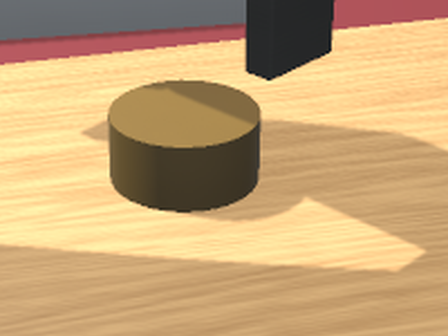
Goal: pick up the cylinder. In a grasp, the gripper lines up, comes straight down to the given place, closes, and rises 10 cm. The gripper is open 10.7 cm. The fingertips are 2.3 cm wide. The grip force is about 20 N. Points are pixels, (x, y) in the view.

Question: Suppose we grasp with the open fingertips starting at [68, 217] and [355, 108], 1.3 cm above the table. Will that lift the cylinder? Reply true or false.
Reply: true
